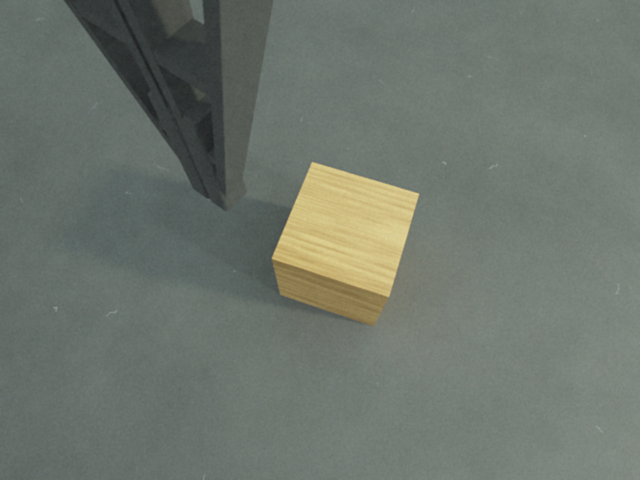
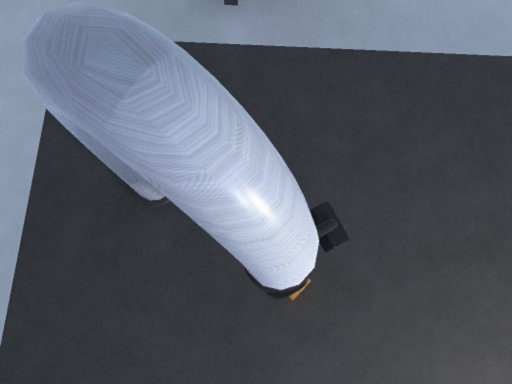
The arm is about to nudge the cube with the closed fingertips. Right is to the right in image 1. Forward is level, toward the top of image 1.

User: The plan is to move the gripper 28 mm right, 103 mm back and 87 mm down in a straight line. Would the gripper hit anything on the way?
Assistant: Yes.
